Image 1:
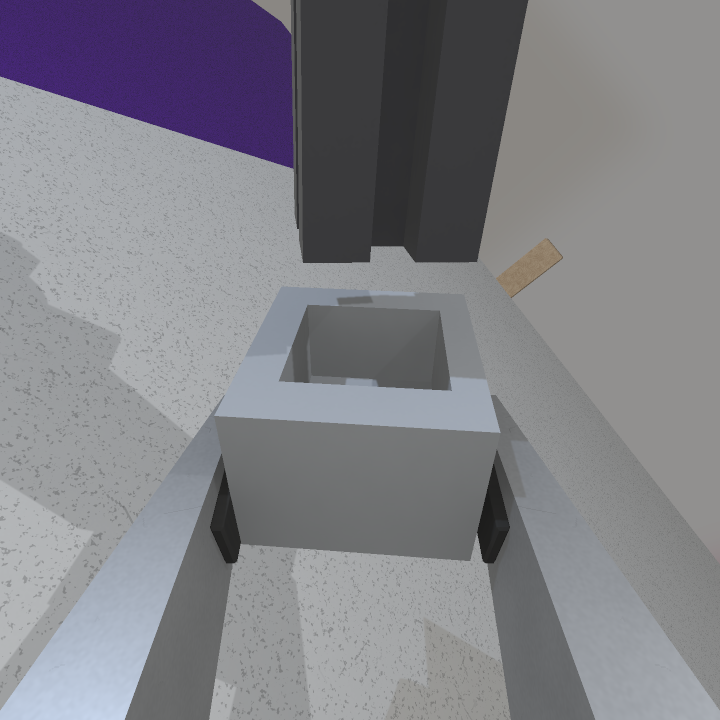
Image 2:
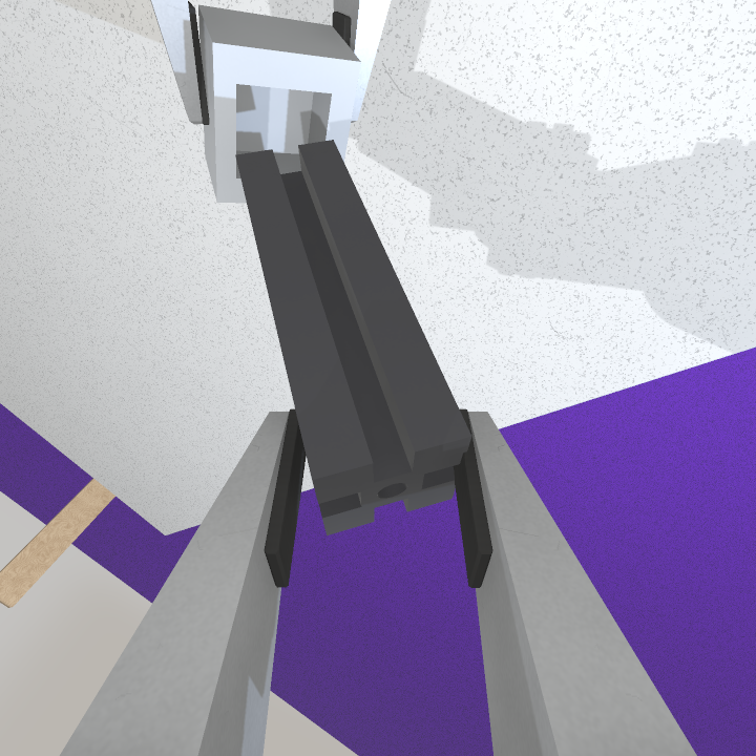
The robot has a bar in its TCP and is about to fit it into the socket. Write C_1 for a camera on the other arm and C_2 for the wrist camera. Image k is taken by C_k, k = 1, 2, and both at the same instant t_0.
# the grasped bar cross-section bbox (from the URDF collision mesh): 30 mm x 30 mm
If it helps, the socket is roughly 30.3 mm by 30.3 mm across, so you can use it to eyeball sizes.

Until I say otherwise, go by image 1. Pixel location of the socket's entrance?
[369, 341]

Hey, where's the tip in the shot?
[375, 235]

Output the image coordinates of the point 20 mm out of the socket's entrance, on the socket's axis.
[371, 245]

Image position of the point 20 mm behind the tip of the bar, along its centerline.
[384, 120]

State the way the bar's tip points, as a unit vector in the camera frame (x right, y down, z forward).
[-0.06, 0.85, 0.53]

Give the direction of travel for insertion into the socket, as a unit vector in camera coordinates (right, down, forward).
[-0.01, 0.84, 0.55]

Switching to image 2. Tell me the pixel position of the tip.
[292, 191]

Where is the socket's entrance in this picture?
[282, 137]

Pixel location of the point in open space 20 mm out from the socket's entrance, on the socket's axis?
[296, 167]

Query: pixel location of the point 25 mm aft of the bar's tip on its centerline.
[308, 238]

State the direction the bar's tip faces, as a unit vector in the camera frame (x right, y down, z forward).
[-0.29, -0.78, 0.56]

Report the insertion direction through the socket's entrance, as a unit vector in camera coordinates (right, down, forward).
[-0.33, -0.76, 0.57]

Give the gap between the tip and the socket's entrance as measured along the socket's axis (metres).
0.0190

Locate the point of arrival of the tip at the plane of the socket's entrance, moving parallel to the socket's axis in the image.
[279, 162]

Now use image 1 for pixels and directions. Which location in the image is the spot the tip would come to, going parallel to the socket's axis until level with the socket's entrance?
[373, 321]

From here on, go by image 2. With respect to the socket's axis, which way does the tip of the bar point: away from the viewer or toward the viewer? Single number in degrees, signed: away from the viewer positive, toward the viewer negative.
0

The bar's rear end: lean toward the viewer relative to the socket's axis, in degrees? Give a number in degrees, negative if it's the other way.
0

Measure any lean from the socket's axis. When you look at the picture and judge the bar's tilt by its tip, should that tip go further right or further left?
The tip should go further left.

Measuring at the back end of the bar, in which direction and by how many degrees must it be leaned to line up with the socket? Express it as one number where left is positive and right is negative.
-3°

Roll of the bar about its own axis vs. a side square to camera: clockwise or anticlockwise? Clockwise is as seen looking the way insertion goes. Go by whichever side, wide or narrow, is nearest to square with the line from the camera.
Clockwise

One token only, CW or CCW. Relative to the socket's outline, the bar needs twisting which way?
CW

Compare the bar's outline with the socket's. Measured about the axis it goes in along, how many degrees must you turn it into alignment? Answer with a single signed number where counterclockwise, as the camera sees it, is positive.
-14 degrees

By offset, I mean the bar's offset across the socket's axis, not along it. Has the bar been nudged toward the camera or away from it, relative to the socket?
Away from it

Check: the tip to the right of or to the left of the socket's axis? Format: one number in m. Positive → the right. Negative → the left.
-0.0043

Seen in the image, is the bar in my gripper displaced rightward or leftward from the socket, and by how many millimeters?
Leftward, 4.3 mm

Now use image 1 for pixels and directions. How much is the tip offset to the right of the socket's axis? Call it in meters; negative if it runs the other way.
0.0006

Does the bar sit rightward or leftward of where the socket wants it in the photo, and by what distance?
Rightward, 0.6 mm
